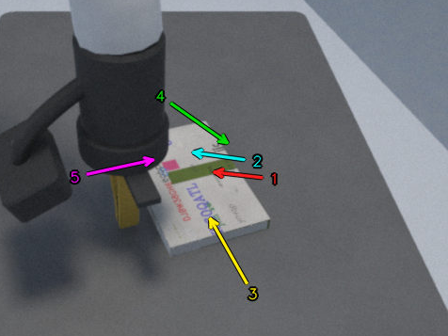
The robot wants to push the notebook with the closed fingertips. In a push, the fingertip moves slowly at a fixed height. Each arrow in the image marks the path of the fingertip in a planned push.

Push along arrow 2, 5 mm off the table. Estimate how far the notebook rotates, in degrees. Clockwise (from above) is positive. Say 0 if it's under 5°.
-22
